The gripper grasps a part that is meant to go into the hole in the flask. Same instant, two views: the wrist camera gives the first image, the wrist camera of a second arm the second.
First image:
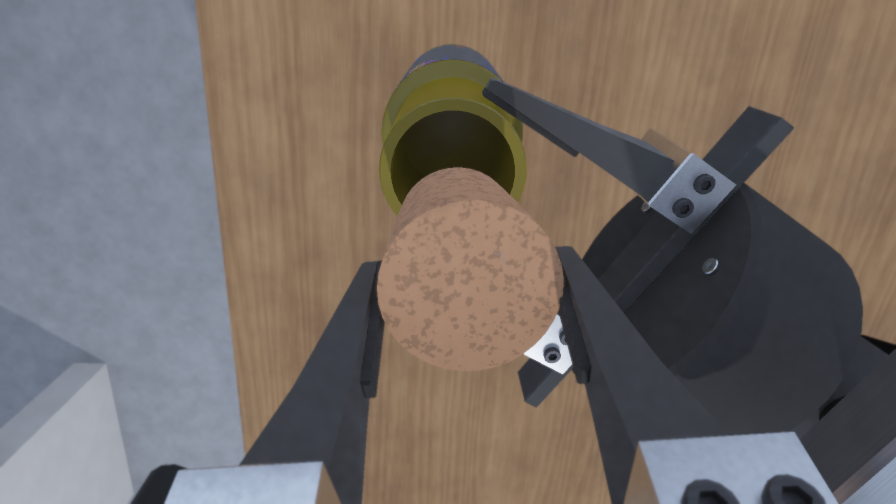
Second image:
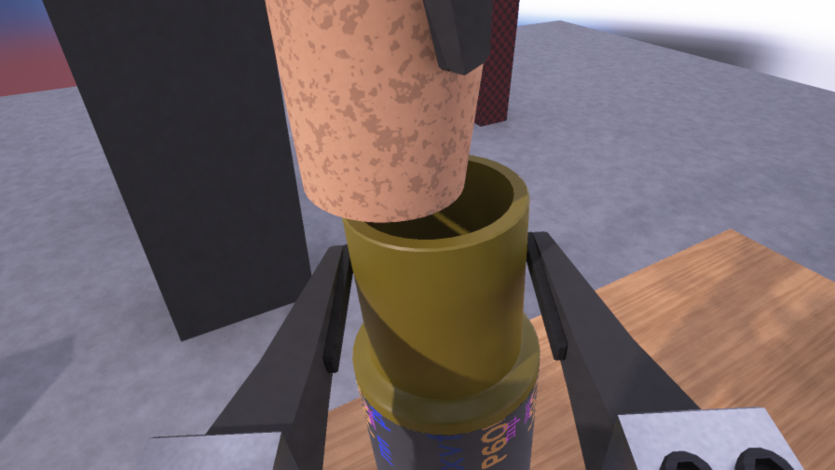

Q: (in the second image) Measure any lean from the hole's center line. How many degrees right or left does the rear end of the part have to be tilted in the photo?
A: 6° left.
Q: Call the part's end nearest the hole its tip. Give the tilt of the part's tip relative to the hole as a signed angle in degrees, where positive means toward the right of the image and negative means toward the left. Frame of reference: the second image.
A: -6°
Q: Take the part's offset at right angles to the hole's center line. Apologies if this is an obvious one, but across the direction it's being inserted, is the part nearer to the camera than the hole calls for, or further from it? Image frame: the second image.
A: nearer
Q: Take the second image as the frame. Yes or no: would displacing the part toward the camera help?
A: No
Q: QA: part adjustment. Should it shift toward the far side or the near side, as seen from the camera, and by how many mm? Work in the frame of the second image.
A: Far side, 6.2 mm
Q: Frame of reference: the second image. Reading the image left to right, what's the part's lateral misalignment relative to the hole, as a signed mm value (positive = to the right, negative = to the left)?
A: -9.1 mm
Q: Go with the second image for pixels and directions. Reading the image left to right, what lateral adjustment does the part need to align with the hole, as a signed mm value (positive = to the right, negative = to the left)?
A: +9.1 mm
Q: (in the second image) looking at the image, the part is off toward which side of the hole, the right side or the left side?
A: the left side
